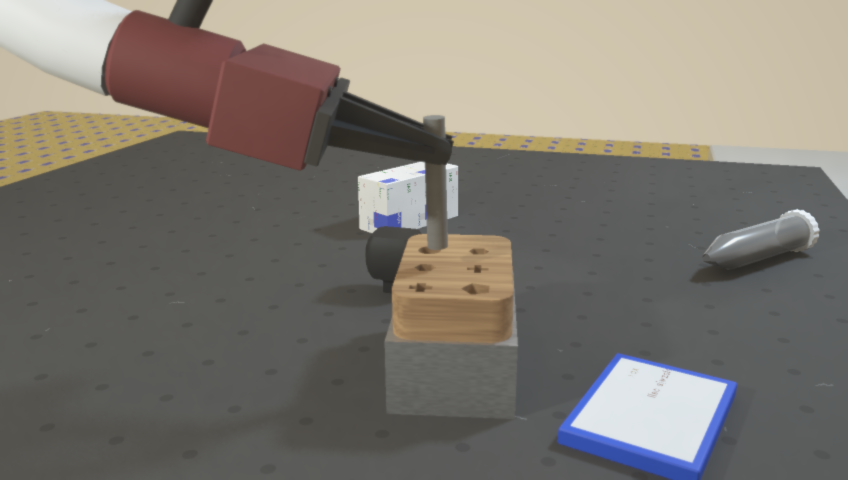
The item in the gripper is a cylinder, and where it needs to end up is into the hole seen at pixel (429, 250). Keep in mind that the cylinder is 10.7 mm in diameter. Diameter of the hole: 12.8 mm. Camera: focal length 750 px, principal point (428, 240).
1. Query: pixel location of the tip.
(437, 246)

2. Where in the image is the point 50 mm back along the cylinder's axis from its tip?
(435, 152)

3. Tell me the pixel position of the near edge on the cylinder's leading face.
(437, 250)

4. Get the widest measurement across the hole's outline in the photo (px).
23 px

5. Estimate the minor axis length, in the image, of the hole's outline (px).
8 px

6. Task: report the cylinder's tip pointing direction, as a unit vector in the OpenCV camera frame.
[0.03, 0.93, 0.36]

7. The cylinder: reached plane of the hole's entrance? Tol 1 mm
No

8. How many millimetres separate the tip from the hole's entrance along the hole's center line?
11.6 mm

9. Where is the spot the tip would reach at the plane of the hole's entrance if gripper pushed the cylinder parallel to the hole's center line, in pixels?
(437, 267)

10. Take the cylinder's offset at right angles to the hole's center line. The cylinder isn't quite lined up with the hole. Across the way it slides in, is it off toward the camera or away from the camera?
toward

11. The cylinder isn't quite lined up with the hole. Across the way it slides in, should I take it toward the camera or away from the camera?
away

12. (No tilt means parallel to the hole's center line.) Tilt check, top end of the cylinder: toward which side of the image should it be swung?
Right

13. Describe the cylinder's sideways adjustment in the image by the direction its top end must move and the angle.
Right, 2°

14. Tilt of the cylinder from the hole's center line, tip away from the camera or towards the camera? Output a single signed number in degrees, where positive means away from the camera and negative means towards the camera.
+2

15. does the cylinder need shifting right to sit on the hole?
no
